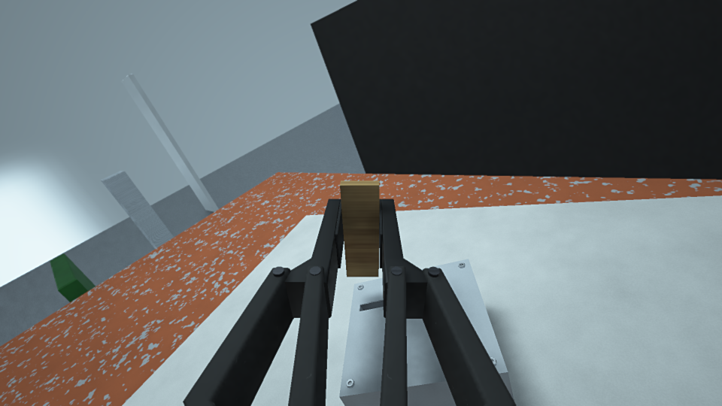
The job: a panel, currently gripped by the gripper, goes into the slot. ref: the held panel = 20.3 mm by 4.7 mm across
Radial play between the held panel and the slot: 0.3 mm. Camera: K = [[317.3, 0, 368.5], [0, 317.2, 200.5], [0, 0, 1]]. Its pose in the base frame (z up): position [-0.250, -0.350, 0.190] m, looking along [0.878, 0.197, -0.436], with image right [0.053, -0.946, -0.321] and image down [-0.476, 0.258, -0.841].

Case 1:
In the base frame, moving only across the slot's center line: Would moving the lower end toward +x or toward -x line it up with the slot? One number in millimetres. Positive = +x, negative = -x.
-8.7
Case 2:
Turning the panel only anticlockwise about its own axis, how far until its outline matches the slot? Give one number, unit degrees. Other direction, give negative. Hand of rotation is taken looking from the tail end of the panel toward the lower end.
-1.3
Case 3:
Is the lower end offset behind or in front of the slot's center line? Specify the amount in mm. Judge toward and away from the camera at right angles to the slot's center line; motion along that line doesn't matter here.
9.1 mm behind
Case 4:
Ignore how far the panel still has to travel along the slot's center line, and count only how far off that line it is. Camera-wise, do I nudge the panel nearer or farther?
nearer
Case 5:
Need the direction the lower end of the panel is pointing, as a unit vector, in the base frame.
[0.10, 0.31, -0.94]
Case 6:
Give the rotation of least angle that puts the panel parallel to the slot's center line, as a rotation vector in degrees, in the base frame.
[-18, 6, 0]
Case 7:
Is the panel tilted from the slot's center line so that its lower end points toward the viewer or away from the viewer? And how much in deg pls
12.0 deg away
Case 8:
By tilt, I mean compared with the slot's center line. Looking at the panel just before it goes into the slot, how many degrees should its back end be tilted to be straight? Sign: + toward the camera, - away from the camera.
-12.0°
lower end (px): (362,274)
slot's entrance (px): (375,304)
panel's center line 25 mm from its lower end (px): (361,245)
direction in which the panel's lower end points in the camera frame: [0.01, 0.83, 0.56]
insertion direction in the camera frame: [0.32, 0.84, 0.44]
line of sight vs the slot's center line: 47.0 deg
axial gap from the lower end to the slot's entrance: 18.9 mm
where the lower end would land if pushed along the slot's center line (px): (372,295)
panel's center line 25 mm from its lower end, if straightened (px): (349,243)
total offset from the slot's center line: 9.1 mm
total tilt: 19.2 deg
